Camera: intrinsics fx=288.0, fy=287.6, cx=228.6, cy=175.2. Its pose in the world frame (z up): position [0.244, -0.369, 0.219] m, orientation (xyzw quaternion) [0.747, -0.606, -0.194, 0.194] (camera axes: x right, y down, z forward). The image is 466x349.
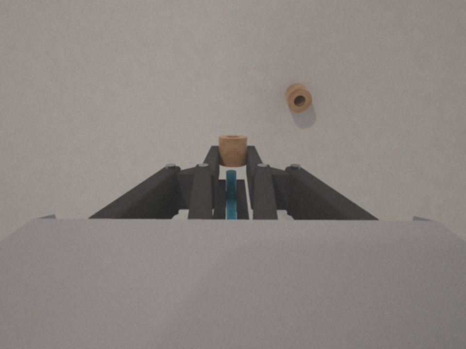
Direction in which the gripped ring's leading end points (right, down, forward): [0.00, 0.97, 0.26]

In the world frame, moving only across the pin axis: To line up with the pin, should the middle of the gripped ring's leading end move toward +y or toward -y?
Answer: +y
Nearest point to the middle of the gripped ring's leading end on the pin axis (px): [231, 161]
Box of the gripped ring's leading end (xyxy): [219, 161, 246, 167]

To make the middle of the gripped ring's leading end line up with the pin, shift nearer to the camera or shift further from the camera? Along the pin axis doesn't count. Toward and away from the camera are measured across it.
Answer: Further

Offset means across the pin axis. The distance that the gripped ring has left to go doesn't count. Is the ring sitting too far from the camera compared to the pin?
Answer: No

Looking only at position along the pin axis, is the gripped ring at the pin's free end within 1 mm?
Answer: No
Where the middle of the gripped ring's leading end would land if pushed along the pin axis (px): [232, 174]
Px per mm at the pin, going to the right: 1.6

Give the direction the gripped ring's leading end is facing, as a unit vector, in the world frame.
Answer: [-0.94, -0.20, 0.28]
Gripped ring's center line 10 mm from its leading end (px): [232, 148]

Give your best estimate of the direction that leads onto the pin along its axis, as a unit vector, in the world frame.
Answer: [-0.96, -0.20, 0.17]
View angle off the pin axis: 69°
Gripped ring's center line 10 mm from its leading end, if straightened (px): [232, 148]
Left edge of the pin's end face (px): [225, 171]

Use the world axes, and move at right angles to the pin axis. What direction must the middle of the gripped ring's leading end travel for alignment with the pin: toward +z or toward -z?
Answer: -z
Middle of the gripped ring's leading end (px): [232, 164]

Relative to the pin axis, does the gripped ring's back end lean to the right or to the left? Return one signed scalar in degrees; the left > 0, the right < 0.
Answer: 0

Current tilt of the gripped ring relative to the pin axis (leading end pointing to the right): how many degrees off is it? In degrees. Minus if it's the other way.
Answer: 0
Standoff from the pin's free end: 6.7 mm
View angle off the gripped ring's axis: 77°

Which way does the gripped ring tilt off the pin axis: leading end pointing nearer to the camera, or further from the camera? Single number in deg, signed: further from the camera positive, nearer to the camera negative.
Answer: -7
